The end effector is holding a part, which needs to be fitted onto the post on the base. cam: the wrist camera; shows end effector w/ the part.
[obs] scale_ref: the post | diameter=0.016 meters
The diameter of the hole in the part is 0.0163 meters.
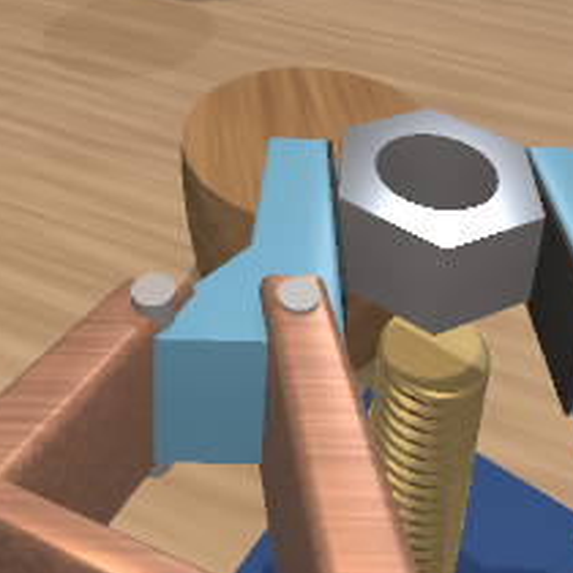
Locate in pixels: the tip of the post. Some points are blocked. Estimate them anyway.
(434, 347)
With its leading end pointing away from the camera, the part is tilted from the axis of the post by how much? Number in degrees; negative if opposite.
0.0
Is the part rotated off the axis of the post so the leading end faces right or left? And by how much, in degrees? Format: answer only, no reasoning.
0.0°
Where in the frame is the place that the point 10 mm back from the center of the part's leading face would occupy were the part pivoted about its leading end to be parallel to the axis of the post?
(433, 192)
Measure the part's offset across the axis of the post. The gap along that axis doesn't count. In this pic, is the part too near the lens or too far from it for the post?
Too far
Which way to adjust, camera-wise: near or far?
Near.
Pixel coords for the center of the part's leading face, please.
(425, 251)
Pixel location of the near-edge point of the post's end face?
(429, 390)
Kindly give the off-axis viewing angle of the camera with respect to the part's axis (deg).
49.3
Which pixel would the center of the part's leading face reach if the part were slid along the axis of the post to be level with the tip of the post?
(415, 327)
